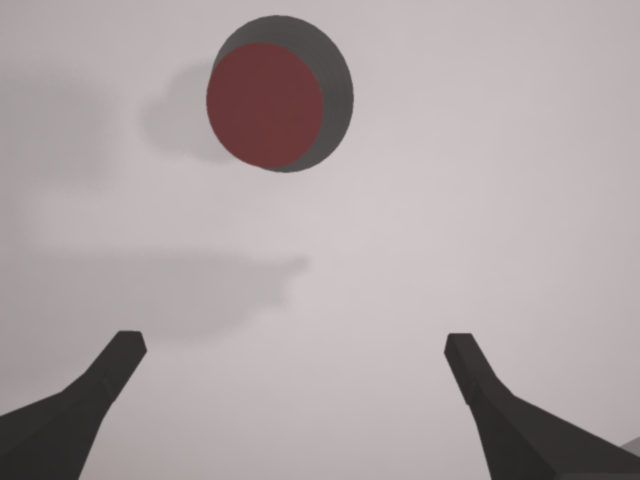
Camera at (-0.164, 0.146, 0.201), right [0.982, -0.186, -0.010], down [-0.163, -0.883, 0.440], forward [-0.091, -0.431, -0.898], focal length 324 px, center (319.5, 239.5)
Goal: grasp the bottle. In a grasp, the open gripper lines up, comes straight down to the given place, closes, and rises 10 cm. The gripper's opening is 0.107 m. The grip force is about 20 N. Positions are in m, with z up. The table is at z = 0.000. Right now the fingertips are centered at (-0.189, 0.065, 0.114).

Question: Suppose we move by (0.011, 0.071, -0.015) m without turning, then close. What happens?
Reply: It's held firmly, and lifts cleanly.
